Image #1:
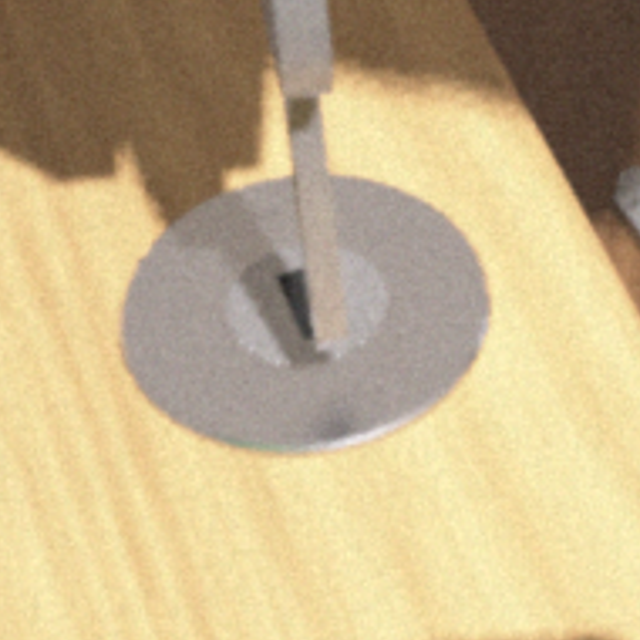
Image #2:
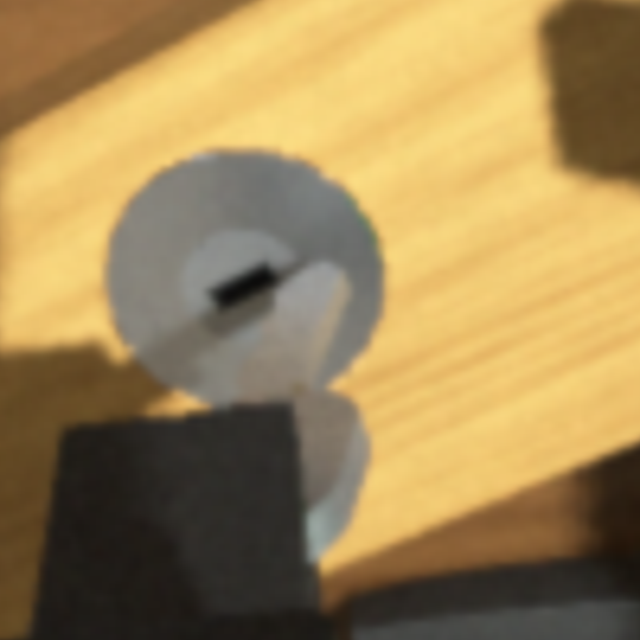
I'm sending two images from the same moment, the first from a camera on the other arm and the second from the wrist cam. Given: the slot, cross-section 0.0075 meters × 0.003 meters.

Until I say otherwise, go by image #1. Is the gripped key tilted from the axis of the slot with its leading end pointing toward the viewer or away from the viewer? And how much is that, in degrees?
9° toward
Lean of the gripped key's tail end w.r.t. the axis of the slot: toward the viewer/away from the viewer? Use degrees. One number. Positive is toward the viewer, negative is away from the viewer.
-9
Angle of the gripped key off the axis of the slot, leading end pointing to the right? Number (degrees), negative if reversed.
+1
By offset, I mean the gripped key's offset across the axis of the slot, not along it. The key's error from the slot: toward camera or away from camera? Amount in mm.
Toward camera, 8.9 mm.
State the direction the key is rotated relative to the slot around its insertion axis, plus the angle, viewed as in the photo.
clockwise, 10°
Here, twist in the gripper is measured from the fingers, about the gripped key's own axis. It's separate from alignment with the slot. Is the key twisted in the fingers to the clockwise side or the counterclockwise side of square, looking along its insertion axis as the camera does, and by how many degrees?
the counterclockwise side, 14 degrees
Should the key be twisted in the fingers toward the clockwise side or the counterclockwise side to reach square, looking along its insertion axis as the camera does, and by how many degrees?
the clockwise side, 14 degrees
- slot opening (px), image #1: (307, 302)
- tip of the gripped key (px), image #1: (330, 340)
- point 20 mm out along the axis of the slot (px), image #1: (289, 137)
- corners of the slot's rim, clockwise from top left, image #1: (275, 275), (310, 265), (339, 329), (303, 340)
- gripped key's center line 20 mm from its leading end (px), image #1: (306, 139)
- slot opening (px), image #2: (243, 286)
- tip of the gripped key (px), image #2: (319, 275)
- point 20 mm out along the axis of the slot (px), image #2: (224, 369)
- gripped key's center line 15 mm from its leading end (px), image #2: (288, 344)
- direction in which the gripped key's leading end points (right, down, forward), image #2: [0.27, -0.37, 0.89]
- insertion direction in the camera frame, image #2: [0.12, -0.32, 0.94]
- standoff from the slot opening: 5.8 mm
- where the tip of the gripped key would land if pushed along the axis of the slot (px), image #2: (322, 254)
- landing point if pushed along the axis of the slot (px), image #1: (334, 384)
